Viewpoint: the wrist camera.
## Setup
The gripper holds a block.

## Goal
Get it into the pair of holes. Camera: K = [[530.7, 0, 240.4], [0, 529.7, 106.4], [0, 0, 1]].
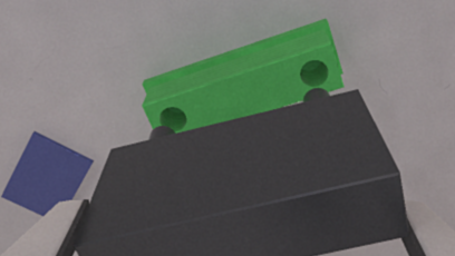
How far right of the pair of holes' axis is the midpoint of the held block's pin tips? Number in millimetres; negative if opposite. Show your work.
Leading end at (238, 118), pair of holes at (242, 96)
Gap along the axis ≈ 11.1 mm
Pushed straight in, it lands at (239, 103)
Its miss has a component of 3.3 px left
Scale that way ≈ 3.17 px/mm
Offset = 3.3 / 3.17 = 1.0 mm
Final answer: -1.0

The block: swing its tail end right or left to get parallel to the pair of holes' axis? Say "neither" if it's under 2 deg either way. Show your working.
Leading end at (238, 118)
50 mm back along its center line: (241, 228)
If it were straight, that would be at (238, 216)
The difference has a component of 3.2 px right
At about 4.72 px/mm, that's 3.2 / 4.72 = 0.7 mm
Its tail end leans asin(0.7 / 50) = 1° that way, so its leading end points left
Final answer: neither

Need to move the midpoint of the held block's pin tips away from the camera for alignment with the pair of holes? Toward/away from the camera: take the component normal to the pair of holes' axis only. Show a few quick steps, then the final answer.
Leading end at (238, 118), pair of holes at (242, 96)
Gap along the axis ≈ 11.1 mm
Pushed straight in, it lands at (239, 103)
Its miss has a component of 6.9 px away from the camera
Scale that way ≈ 2.92 px/mm
Offset = 6.9 / 2.92 = 2.4 mm
Final answer: No

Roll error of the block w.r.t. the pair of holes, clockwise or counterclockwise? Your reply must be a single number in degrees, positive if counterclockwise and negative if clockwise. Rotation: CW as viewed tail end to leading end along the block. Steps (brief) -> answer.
Across its leading end, its midline runs from (151, 139) to (329, 96)
Matched to the pair of holes, that would run from (153, 145) to (328, 90)
So it's rolled about 4° clockwise
Final answer: -4

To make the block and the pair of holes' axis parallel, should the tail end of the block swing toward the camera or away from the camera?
Toward

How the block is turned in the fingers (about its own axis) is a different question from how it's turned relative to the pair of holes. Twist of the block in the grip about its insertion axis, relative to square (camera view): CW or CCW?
CCW

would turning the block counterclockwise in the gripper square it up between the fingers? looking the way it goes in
no

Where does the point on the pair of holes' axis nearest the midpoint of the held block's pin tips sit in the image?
(242, 111)

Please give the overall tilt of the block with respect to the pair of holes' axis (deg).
4 deg

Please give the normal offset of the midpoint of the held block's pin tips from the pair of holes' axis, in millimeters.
2.6 mm
